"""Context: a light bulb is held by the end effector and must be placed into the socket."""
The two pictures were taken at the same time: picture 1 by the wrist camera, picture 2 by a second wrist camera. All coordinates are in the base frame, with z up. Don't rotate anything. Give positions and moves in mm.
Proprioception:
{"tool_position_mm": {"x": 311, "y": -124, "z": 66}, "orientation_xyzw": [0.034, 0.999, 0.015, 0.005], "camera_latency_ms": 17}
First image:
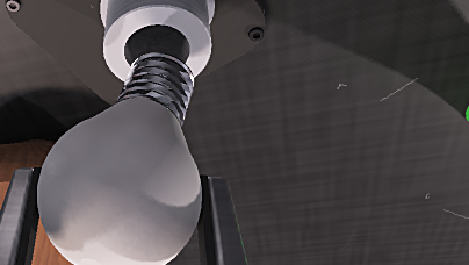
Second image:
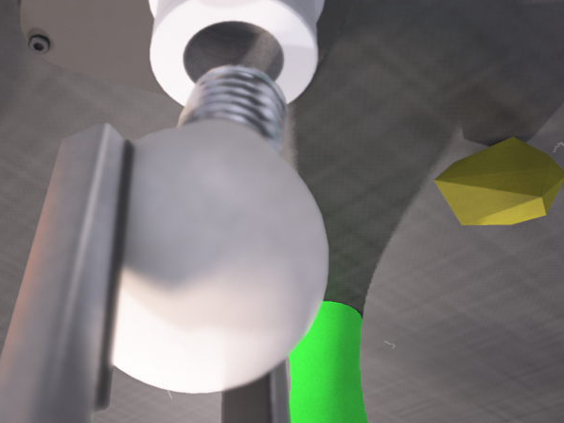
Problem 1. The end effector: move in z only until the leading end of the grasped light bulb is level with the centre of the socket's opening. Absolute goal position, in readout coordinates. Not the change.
{"x": 311, "y": -124, "z": 56}
